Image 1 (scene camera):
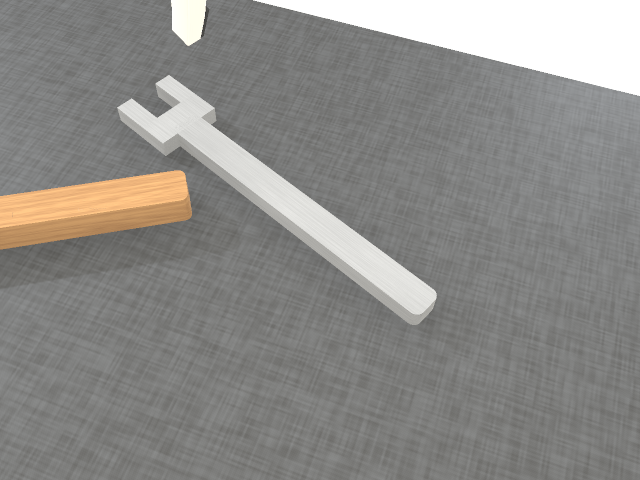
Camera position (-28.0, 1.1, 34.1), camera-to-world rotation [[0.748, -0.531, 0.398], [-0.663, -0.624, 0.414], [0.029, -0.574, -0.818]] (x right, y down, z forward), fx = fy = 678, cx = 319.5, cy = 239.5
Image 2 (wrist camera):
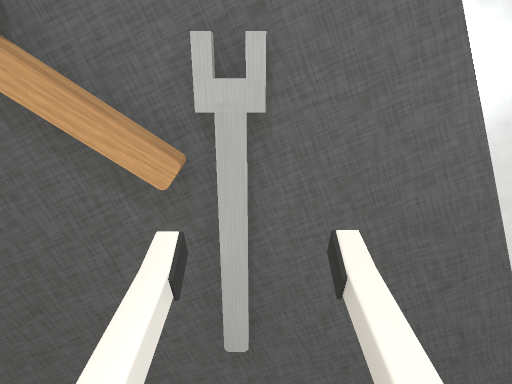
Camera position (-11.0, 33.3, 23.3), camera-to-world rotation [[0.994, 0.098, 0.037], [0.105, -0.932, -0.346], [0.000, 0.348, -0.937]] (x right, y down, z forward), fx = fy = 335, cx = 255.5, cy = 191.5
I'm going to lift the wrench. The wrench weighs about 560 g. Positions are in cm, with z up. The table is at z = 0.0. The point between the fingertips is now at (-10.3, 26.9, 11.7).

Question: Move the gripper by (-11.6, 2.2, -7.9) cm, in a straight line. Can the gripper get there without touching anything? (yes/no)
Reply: yes

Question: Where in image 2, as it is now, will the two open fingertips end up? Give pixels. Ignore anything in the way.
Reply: (13, 123) and (109, 122)

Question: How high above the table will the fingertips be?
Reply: 3.7 cm

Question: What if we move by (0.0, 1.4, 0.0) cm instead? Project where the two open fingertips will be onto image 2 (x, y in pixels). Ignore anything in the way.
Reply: (187, 210) and (335, 209)
